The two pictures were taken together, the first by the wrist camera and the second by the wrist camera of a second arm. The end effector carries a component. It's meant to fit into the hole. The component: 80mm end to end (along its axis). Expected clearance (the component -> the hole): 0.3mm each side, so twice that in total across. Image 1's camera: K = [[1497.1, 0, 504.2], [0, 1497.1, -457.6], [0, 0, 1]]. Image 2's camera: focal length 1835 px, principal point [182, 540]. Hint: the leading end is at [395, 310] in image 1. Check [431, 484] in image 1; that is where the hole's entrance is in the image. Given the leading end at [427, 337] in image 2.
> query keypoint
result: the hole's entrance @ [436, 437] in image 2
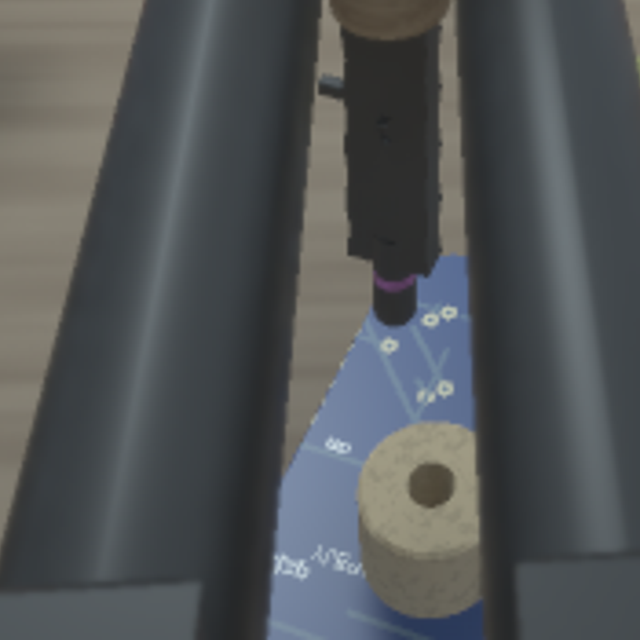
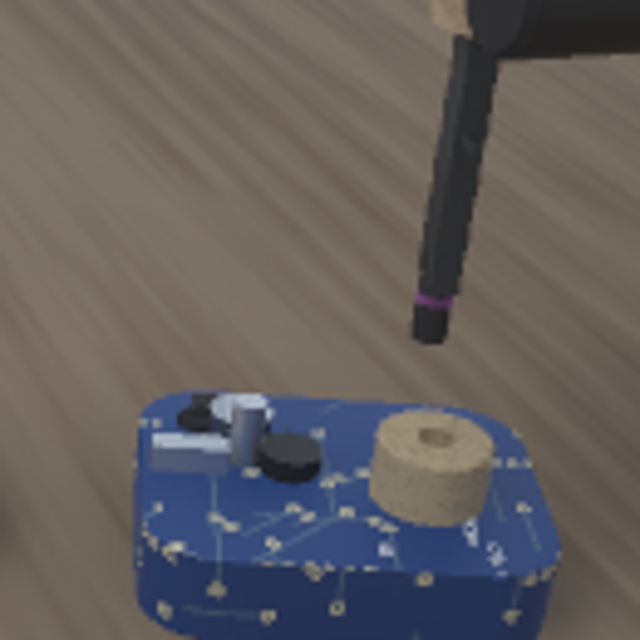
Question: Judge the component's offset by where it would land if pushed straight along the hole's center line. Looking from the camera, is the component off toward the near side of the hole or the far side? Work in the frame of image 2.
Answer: Near side
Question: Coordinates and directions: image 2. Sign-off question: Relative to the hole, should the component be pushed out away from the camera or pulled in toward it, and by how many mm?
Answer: Out away from the camera, 5.9 mm
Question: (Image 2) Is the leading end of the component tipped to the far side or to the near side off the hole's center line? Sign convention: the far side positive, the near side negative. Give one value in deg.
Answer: -1
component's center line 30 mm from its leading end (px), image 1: [391, 46]
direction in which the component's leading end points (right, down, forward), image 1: [-0.01, 0.94, 0.34]
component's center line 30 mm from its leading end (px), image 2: [473, 71]
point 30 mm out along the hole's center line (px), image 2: [482, 197]
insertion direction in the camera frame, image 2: [-0.09, 0.84, 0.54]
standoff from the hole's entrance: 1.53 cm
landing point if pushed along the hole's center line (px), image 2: [406, 457]
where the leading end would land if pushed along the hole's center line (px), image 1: [399, 429]
